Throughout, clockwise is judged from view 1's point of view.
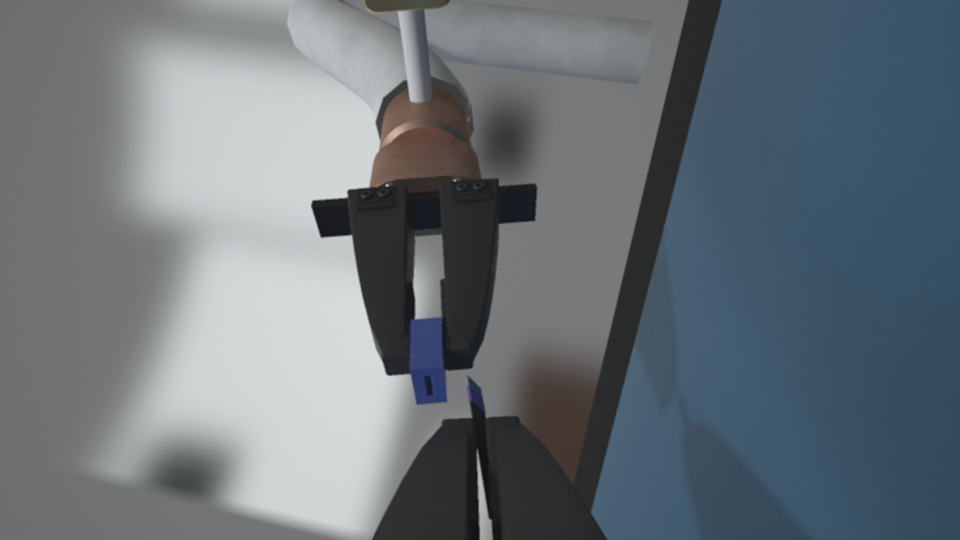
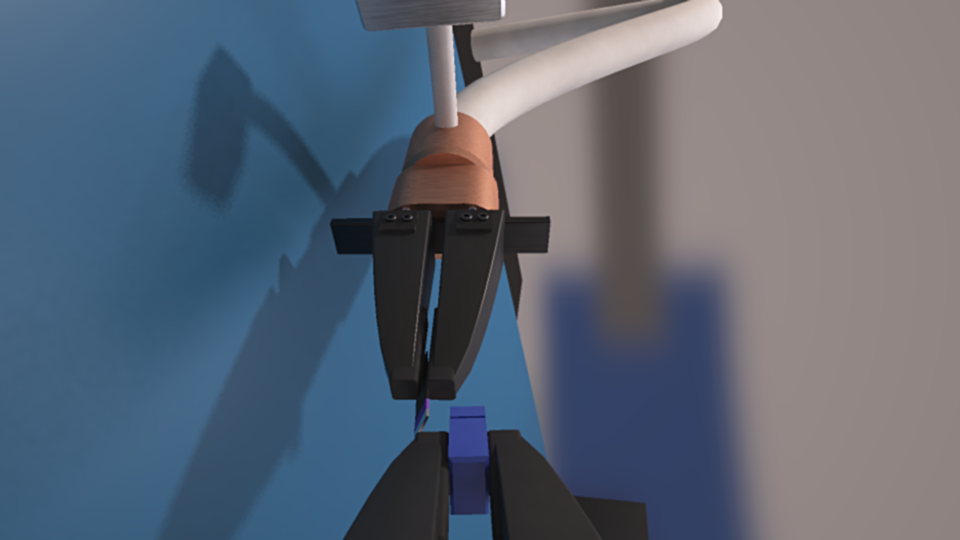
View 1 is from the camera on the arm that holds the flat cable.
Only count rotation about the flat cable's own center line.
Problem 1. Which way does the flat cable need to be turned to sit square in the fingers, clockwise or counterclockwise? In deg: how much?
clockwise, 26 degrees
